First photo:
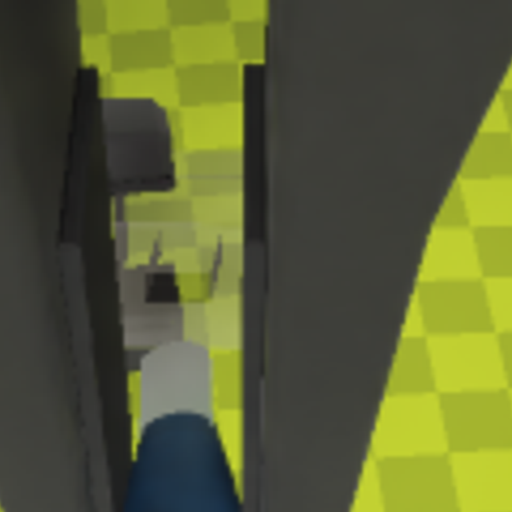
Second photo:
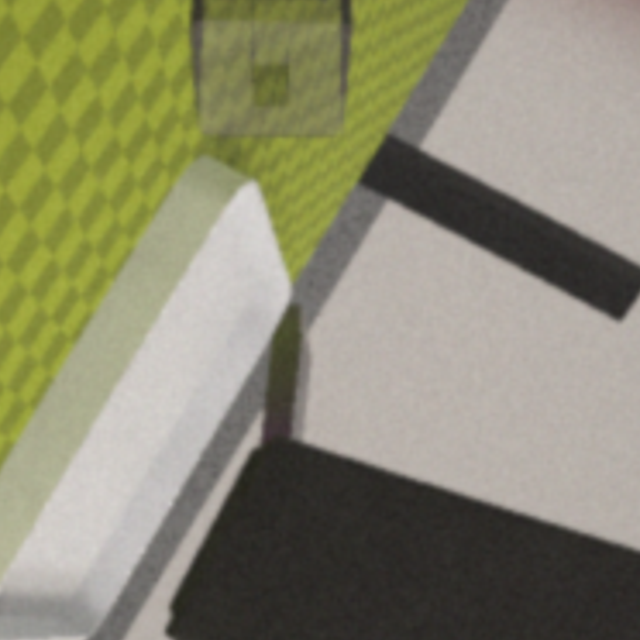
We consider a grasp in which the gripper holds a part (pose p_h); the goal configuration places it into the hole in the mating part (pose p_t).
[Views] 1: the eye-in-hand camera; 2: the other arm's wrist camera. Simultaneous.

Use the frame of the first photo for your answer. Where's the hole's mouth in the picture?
[177, 288]
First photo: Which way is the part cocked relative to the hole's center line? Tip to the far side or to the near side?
near side
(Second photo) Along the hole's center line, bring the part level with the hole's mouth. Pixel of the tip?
[297, 98]
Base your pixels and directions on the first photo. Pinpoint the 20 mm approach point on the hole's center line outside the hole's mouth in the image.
[150, 384]
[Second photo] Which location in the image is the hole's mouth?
[270, 85]
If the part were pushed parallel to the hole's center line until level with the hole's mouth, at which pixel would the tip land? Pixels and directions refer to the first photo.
[197, 265]
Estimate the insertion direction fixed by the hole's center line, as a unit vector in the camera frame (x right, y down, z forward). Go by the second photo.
[-0.01, -0.91, 0.42]
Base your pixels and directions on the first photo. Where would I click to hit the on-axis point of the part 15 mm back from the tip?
[179, 456]
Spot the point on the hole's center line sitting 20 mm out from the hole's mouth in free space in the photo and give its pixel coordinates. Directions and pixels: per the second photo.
[266, 330]
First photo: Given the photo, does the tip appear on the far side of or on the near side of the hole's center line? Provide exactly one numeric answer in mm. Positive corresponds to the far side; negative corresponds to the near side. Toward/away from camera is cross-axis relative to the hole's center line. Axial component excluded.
-2.4
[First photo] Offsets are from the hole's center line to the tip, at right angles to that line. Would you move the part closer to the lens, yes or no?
No
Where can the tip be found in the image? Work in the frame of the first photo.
[175, 346]
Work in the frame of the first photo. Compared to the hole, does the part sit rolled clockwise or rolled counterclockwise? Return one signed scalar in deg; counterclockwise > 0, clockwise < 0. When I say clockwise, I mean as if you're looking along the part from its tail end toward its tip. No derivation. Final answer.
9
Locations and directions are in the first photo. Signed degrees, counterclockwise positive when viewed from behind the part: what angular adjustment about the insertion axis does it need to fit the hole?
-9
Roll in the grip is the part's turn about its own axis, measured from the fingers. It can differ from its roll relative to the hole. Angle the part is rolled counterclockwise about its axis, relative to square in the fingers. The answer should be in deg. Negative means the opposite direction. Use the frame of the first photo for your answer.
9
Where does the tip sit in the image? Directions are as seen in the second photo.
[296, 308]
